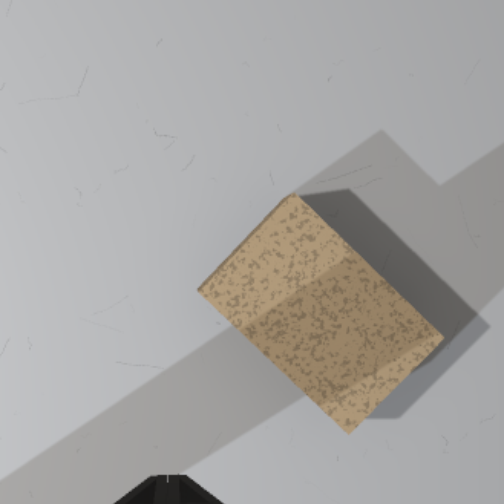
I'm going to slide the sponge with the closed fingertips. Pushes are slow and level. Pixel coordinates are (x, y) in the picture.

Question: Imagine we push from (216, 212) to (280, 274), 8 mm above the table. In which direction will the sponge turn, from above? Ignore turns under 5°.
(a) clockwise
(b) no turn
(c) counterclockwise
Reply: b
